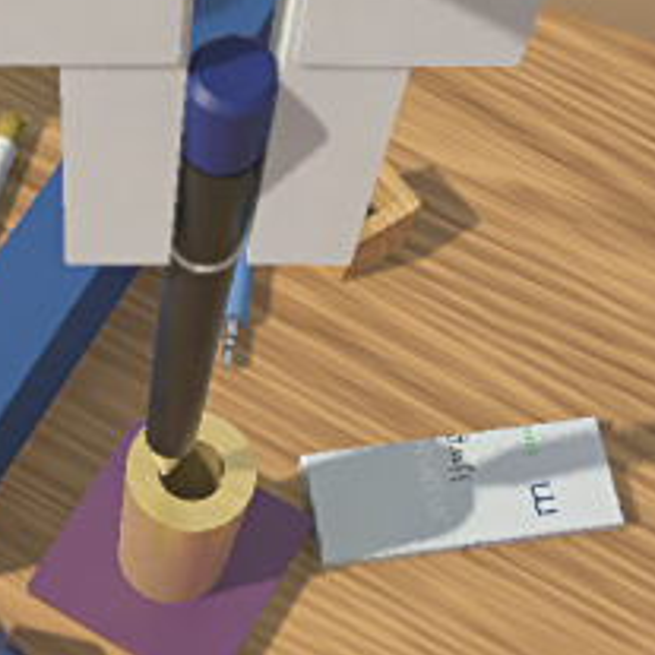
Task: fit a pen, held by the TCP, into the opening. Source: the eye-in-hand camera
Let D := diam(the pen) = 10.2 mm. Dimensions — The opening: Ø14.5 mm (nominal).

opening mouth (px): [191, 469]
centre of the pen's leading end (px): [164, 472]
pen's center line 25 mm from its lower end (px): [171, 428]
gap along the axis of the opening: 2.7 mm
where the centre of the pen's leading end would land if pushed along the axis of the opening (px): [163, 477]
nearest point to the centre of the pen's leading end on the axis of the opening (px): [192, 464]
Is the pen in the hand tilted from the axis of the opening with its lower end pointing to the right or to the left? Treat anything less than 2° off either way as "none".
none
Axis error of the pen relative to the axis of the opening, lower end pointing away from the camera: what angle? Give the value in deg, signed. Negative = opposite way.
+3
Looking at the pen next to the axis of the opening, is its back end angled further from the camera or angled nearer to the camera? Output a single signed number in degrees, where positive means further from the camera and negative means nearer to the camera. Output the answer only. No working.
-3
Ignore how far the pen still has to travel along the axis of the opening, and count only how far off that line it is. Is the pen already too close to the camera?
Yes
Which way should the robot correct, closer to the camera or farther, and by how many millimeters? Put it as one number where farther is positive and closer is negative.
+3.0 mm
